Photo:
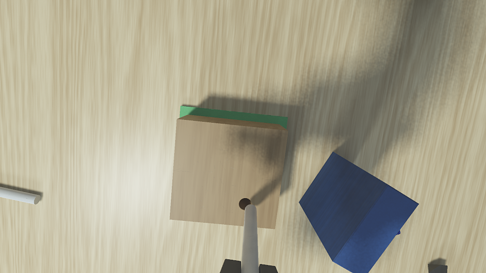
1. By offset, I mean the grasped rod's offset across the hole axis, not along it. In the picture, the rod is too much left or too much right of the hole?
Too much right
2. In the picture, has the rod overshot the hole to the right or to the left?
It has overshot to the right.
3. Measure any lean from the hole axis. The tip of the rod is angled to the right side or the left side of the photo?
It is angled to the right side.
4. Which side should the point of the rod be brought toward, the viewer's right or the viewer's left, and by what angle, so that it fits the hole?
The viewer's left, 3°
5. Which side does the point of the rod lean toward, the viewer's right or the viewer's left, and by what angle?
The viewer's right, 3°
